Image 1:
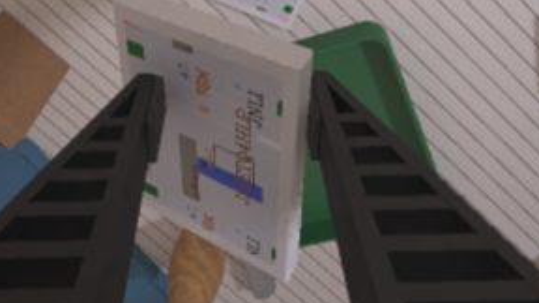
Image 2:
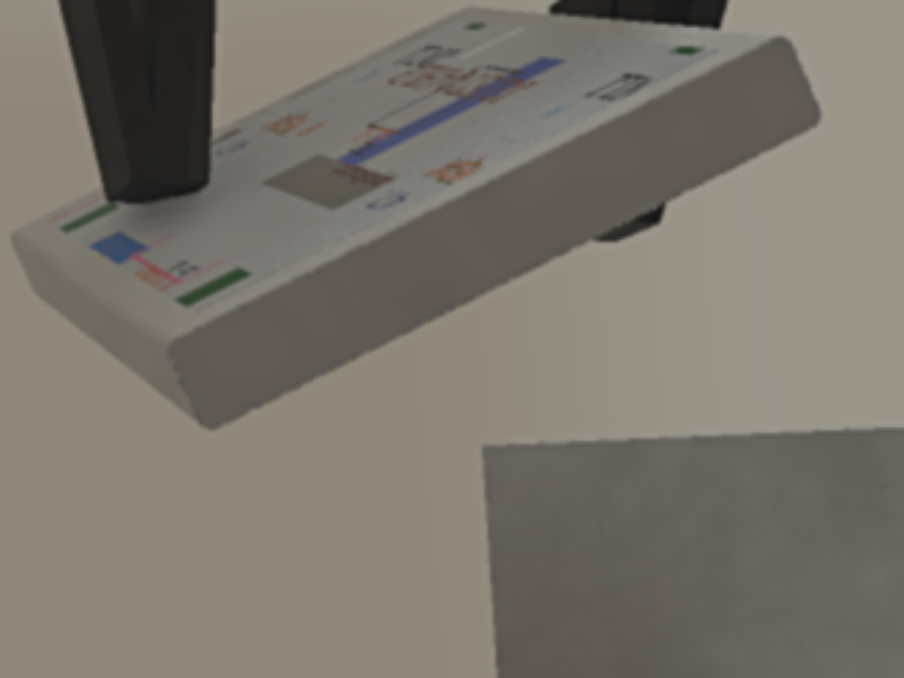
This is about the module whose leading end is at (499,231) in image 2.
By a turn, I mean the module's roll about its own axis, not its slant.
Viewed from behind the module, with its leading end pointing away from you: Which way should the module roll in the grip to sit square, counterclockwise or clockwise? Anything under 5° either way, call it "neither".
Counterclockwise
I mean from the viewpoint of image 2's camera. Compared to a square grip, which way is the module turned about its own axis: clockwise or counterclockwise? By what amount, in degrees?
Counterclockwise, 30.8°
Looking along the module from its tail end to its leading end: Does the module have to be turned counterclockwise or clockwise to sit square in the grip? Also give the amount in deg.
Counterclockwise, 30.8°
